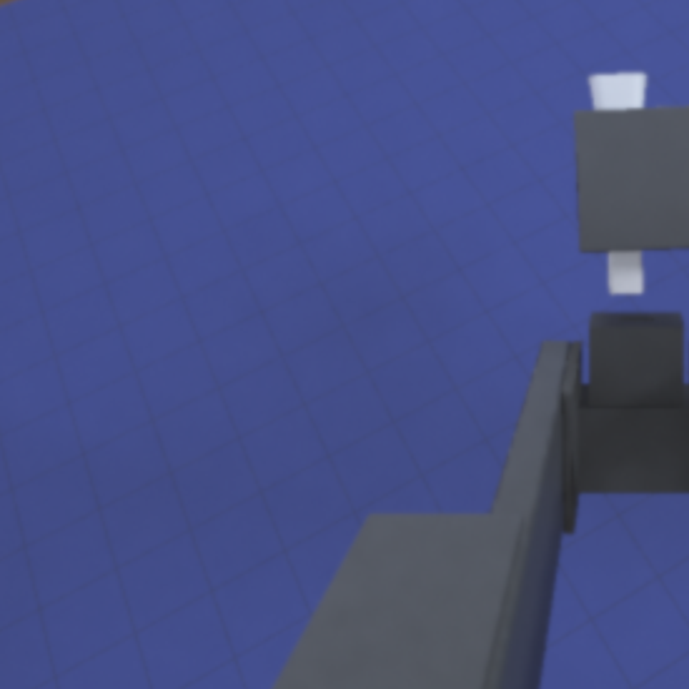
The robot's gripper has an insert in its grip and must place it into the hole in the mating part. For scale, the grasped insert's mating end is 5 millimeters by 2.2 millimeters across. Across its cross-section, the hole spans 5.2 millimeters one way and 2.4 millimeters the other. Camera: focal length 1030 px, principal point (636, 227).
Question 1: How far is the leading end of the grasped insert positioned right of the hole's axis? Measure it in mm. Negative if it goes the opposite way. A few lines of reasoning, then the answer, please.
Tip at (626, 292), hole at (636, 319)
Gap along the axis ≈ 3.3 mm
Pushed straight in, it lands at (626, 314)
Its miss has a component of 9.8 px left
Scale that way ≈ 6.74 px/mm
Offset = 9.8 / 6.74 = 1.5 mm
=> -1.5
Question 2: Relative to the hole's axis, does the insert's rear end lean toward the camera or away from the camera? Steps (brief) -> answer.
If it were straight, the insert would be seen about 80° from end-on
It's seen about 87° from end-on
Its rear end leans 87 - 80 = 7° away from the camera, so its tip points toward the camera
=> Away
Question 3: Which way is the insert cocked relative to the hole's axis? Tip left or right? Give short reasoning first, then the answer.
Tip at (626, 292)
30 mm back along its center line: (618, 92)
If it were straight, that would be at (626, 90)
The difference has a component of 8.3 px left
At about 6.74 px/mm, that's 8.3 / 6.74 = 1.2 mm
Its rear end leans asin(1.2 / 30) = 2° that way, so its tip points right
=> Right
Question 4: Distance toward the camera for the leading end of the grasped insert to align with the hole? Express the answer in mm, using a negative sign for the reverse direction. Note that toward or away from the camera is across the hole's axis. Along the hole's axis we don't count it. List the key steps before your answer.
Tip at (626, 292), hole at (636, 319)
Gap along the axis ≈ 3.3 mm
Pushed straight in, it lands at (626, 314)
Its miss has a component of 4.5 px away from the camera
Scale that way ≈ 1.29 px/mm
Offset = 4.5 / 1.29 = 3.5 mm
=> +3.5
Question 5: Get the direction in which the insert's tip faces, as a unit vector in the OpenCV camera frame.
[0.04, 1.00, -0.01]
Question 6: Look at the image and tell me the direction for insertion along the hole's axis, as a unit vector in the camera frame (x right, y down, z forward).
[0.00, 0.99, 0.11]
